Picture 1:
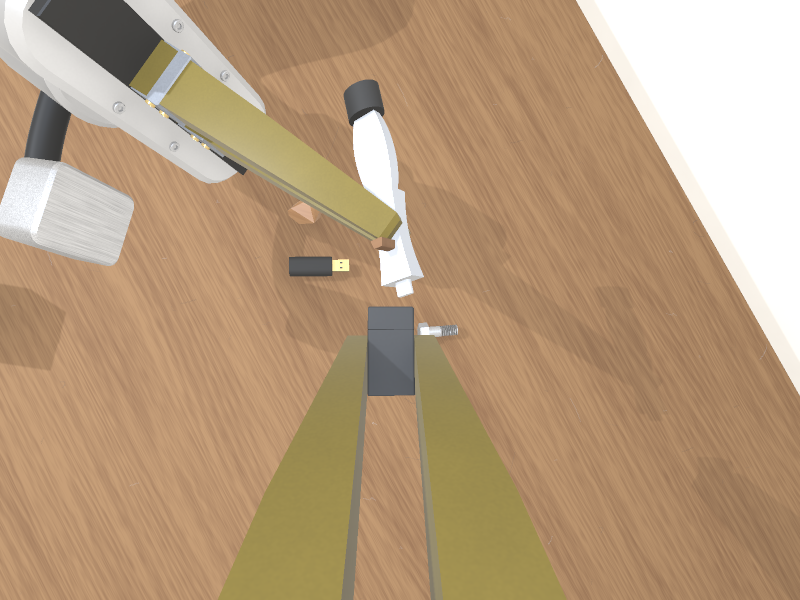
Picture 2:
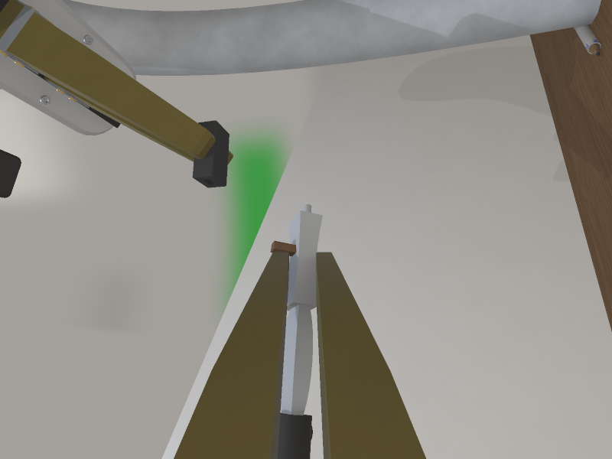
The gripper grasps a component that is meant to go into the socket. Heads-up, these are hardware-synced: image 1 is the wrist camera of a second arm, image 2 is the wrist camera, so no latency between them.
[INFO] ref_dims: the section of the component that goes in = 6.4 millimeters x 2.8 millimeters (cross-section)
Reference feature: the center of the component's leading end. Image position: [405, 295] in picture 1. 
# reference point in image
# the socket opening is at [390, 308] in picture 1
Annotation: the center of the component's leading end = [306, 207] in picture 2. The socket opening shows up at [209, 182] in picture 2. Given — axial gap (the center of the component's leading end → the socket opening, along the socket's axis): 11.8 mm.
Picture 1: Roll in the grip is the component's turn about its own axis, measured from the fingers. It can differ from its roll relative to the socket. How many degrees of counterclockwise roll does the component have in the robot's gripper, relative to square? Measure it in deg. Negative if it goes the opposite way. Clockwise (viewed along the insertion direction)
-20
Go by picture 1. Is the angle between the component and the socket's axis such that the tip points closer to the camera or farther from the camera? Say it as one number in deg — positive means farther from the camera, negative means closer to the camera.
0
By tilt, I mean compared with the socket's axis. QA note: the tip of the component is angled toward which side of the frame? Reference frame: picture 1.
Right
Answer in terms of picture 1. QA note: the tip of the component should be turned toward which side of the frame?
Left
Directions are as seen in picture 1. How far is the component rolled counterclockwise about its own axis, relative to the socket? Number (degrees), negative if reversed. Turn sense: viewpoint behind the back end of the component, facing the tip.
-35
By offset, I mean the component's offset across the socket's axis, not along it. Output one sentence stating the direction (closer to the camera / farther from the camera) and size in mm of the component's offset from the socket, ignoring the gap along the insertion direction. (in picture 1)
The component is 39 mm farther from the camera.
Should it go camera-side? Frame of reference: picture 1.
Yes.
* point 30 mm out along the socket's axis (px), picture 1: [390, 208]
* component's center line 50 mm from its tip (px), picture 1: [378, 169]
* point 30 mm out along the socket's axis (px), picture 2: [204, 255]
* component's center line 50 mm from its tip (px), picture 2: [297, 340]
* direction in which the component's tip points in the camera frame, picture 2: [0.06, -0.91, 0.41]
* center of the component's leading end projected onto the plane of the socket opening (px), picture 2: [306, 179]
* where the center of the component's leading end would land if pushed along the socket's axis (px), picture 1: [406, 327]
